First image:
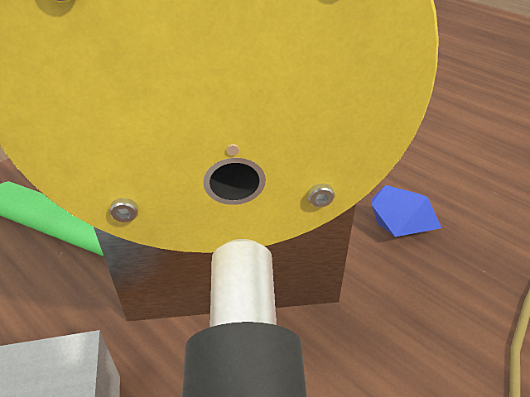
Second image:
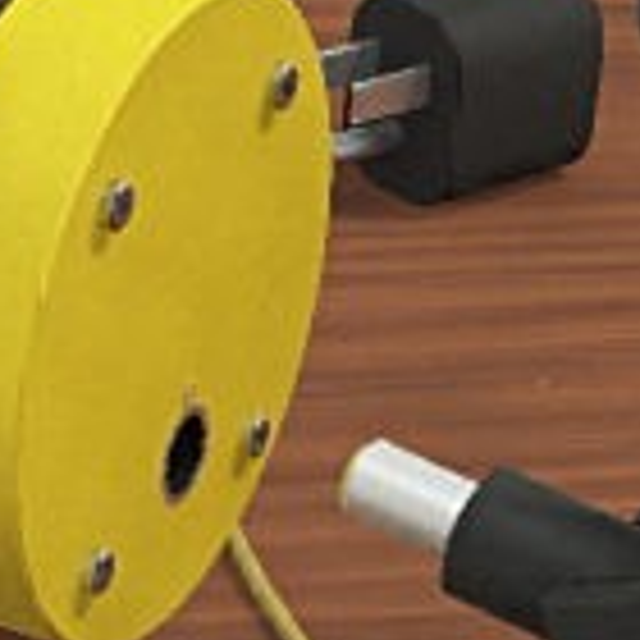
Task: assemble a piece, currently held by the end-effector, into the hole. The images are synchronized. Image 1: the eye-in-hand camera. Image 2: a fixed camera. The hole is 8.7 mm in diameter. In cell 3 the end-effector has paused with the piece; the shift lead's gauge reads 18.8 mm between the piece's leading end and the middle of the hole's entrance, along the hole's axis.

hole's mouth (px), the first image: x=234, y=182
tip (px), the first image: x=241, y=250
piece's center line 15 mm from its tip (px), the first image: x=243, y=355
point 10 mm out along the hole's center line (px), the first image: x=238, y=223
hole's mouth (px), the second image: x=184, y=455
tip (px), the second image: x=354, y=473
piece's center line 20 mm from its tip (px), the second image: x=528, y=555
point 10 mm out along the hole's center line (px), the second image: x=273, y=482
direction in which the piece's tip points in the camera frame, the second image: [-0.87, -0.44, 0.24]
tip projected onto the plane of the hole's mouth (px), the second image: x=187, y=423
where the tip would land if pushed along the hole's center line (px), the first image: x=233, y=165

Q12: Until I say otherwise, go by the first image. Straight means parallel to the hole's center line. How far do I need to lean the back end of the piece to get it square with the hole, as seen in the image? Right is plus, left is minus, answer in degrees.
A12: 3.4°

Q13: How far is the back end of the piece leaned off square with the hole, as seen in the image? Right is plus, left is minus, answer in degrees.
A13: -3.4°

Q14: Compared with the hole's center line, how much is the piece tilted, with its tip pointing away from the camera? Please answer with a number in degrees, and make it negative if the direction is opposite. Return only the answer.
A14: -6.8

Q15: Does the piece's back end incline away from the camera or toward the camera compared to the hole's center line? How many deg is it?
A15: away, 6.8°

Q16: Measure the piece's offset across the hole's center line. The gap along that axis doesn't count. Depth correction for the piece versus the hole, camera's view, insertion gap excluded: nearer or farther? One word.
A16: farther

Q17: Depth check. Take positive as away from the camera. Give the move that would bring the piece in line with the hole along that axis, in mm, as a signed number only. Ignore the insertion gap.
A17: +4

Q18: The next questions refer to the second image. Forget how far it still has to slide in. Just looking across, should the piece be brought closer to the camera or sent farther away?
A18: farther away

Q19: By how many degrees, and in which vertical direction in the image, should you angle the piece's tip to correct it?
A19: 7.6° down

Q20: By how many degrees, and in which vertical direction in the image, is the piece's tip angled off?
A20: 7.6° up

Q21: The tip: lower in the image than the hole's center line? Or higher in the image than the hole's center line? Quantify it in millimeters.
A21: higher, 3 mm

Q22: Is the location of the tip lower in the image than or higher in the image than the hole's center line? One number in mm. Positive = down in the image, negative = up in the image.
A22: -3
